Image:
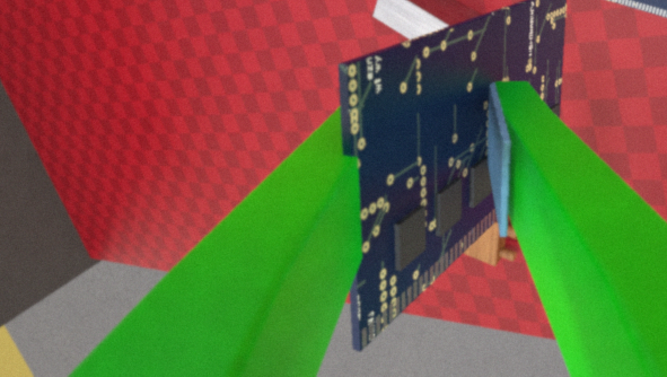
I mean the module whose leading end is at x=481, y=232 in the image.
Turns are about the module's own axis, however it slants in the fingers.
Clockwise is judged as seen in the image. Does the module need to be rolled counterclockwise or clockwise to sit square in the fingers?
counterclockwise

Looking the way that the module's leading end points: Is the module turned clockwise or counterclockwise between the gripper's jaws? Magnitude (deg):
clockwise, 30 degrees
